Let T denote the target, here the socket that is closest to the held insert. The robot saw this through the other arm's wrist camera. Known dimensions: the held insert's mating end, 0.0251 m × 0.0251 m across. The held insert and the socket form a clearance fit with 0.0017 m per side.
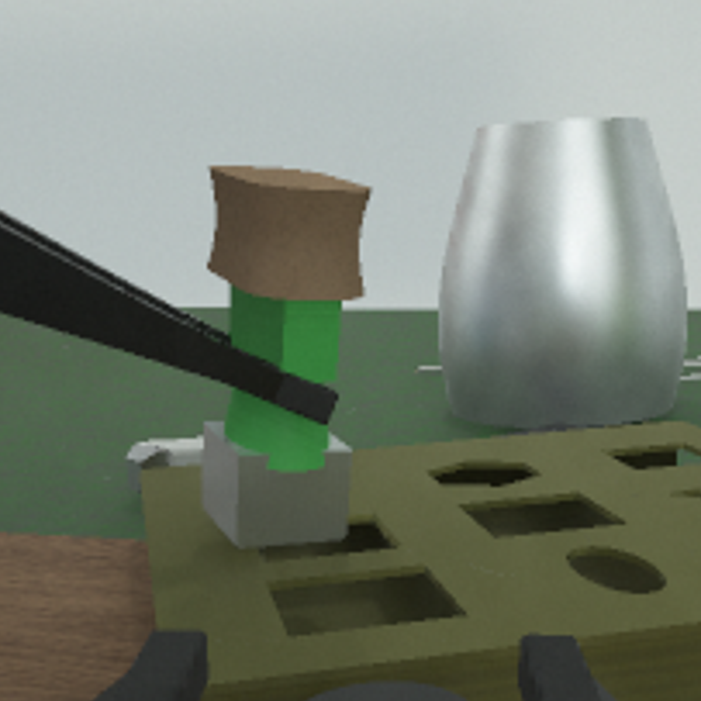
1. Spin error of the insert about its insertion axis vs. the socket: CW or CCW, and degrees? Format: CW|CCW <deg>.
CCW 12
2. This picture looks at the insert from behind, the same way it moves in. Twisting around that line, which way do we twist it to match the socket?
Clockwise.
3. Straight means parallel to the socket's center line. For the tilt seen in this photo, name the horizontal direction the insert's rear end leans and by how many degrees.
Right, 7°
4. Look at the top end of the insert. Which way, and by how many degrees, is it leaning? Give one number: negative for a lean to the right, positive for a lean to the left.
-7°
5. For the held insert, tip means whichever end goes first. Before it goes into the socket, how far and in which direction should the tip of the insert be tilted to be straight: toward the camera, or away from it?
6° toward the camera
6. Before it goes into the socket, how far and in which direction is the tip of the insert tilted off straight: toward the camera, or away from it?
6° away from the camera
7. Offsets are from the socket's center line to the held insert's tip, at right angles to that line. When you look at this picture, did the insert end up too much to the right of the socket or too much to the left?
left
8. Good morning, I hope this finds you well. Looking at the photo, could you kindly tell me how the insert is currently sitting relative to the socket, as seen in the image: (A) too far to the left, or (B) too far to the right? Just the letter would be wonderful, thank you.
A
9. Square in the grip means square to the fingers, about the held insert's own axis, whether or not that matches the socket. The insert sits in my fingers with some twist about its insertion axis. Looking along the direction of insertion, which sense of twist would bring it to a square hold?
Clockwise
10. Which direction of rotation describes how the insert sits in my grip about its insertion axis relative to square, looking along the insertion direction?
Counterclockwise
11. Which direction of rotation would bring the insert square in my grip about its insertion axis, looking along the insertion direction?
Clockwise
